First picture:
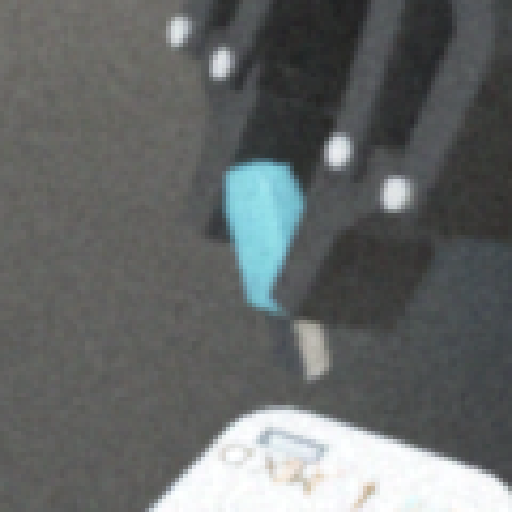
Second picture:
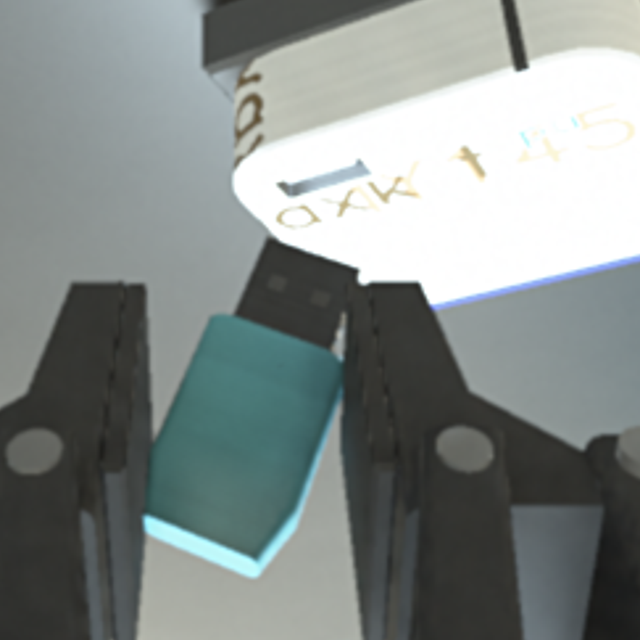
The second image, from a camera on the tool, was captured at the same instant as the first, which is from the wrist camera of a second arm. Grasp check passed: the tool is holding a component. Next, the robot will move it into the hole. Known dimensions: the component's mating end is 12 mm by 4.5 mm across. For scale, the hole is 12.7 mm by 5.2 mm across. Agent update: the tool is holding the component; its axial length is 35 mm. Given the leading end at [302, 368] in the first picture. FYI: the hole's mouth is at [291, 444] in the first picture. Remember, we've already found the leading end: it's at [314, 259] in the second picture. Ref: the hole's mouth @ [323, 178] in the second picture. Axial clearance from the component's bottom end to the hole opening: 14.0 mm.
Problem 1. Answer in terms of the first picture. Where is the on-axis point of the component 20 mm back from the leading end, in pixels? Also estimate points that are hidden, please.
[278, 258]
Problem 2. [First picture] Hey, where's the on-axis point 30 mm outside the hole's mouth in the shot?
[286, 305]
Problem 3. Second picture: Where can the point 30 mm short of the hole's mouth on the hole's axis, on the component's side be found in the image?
[337, 403]
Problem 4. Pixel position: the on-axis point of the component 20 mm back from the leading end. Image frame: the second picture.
[253, 411]
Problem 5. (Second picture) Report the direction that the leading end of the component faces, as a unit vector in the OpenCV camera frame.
[0.37, -0.72, 0.58]
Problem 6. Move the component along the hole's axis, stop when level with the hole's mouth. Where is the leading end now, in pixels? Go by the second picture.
[308, 161]
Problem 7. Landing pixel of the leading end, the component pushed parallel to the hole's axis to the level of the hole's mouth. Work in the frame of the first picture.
[304, 430]
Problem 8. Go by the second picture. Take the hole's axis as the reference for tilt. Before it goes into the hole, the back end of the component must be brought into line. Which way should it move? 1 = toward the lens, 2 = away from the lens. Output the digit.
2
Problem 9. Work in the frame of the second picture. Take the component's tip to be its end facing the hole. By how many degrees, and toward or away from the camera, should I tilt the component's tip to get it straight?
2 degrees, toward the camera.
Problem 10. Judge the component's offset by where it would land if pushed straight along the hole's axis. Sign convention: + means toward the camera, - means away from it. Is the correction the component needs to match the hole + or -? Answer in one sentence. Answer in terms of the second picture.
The correction is -.
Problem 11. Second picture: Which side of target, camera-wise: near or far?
Near.
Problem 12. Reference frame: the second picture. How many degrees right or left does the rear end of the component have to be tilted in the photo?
22° right.
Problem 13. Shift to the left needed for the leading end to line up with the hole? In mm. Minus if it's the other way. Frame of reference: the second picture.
-1.7
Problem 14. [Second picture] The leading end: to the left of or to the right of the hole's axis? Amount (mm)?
1.7 mm left
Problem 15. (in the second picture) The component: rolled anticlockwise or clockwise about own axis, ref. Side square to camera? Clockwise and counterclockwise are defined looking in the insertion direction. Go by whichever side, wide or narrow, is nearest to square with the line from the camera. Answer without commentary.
Anticlockwise
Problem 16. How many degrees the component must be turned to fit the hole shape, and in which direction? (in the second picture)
29° counterclockwise
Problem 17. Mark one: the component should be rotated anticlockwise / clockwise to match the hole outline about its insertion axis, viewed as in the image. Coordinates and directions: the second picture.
anticlockwise
